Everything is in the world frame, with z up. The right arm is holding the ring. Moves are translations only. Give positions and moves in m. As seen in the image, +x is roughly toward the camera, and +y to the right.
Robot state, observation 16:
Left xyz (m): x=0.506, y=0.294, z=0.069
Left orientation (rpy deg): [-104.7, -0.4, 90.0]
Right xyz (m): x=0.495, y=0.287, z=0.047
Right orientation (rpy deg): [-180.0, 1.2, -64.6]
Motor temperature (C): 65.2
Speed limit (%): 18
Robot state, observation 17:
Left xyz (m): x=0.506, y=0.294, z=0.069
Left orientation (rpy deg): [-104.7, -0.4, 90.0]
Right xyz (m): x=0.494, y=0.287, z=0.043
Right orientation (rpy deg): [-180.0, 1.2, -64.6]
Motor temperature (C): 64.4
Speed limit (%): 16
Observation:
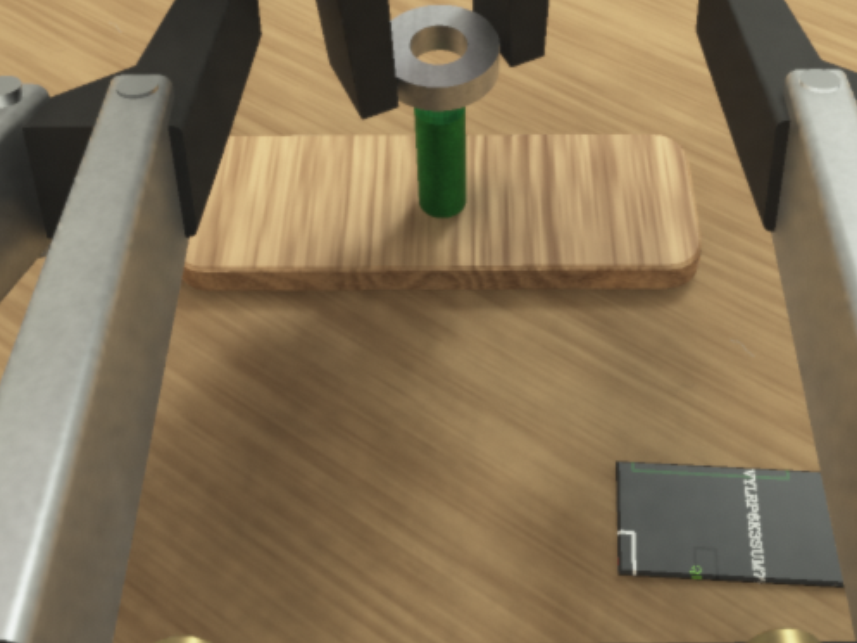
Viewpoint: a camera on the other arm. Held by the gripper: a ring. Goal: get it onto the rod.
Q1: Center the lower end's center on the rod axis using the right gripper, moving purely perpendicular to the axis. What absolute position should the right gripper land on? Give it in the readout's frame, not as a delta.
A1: x=0.494, y=0.287, z=0.043
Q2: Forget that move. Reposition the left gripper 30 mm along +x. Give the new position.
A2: x=0.536, y=0.294, z=0.069
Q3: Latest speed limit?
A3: 16%
